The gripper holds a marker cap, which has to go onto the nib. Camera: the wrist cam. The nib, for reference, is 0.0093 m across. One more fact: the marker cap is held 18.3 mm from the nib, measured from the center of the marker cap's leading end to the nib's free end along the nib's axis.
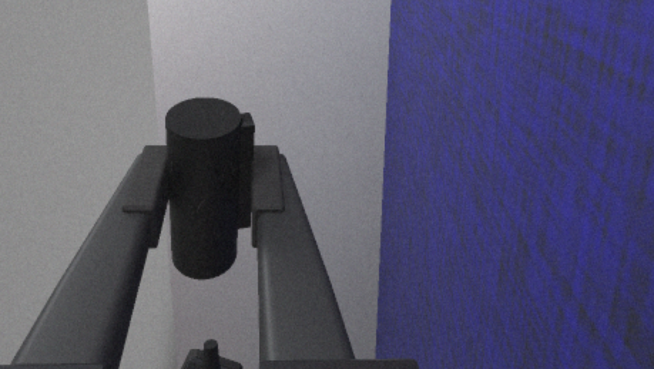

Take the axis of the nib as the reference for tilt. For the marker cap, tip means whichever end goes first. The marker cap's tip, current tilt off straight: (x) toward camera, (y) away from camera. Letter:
y
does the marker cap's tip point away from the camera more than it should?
yes
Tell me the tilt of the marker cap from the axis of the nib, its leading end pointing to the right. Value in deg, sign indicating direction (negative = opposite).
-0.8
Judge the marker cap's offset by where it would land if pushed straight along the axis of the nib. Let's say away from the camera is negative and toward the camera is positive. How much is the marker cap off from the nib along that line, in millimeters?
-1.3 mm
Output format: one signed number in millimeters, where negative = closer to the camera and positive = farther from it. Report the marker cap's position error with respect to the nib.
1.3
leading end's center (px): (204,252)
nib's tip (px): (210,344)
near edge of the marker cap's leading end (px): (205,280)
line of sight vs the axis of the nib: 54.7°
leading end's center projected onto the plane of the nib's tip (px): (206,340)
